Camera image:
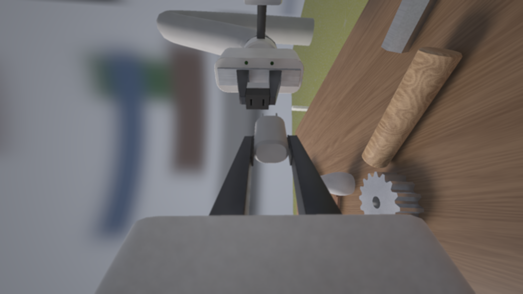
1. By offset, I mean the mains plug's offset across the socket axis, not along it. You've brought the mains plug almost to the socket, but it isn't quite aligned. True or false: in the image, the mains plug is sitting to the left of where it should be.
False
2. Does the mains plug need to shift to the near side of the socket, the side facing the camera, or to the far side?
near
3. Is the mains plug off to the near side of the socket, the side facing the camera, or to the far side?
far
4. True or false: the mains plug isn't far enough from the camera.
False
